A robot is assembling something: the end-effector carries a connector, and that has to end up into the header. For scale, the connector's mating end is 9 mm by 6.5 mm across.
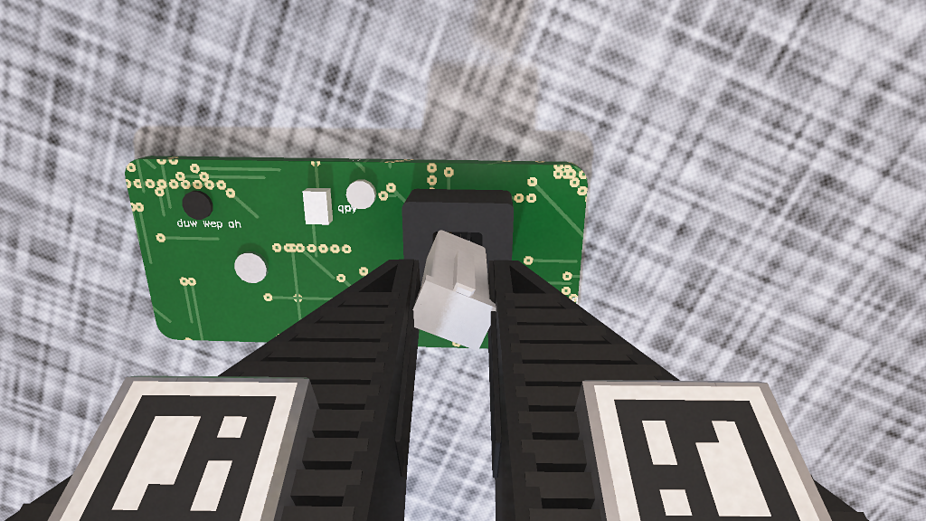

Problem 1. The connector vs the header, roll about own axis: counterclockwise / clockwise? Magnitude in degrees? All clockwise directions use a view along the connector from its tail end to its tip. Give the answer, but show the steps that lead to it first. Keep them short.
Across its tip, its midline runs from (432,244) to (479,263)
Matched to the header, that would run from (430,253) to (481,254)
So it's rolled about 23° clockwise
=> clockwise, 23°
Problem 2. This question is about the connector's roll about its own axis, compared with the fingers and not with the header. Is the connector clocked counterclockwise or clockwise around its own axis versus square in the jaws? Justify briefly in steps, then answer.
Across its tip, its midline runs from (432,244) to (479,263)
Square in the fingers, that would run from (430,253) to (481,254)
So it's rolled about 23° clockwise
=> clockwise
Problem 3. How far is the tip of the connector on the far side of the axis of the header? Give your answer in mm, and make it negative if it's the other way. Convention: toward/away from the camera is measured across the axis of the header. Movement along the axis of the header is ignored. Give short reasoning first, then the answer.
Tip at (455,254), header at (457,249)
Gap along the axis ≈ 7.4 mm
Pushed straight in, it lands at (458,241)
Its miss has a component of 8.4 px toward the camera
Scale that way ≈ 4.96 px/mm
Offset = 8.4 / 4.96 = 1.7 mm
=> -1.7
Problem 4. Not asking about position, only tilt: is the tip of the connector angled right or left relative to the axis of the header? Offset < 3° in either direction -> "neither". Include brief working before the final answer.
Tip at (455,254)
20 mm back along its center line: (453,301)
If it were straight, that would be at (447,301)
The difference has a component of 5.7 px right
At about 7.01 px/mm, that's 5.7 / 7.01 = 0.8 mm
Its tail end leans asin(0.8 / 20) = 2° that way, so its tip points left
=> neither
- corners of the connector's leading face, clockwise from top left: (439,228), (486,247), (472,278), (425,260)
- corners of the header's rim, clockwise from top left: (432,231), (482,232), (482,267), (433,265)
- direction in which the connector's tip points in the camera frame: [0.01, -0.35, 0.94]
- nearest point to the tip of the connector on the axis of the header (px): (455,263)
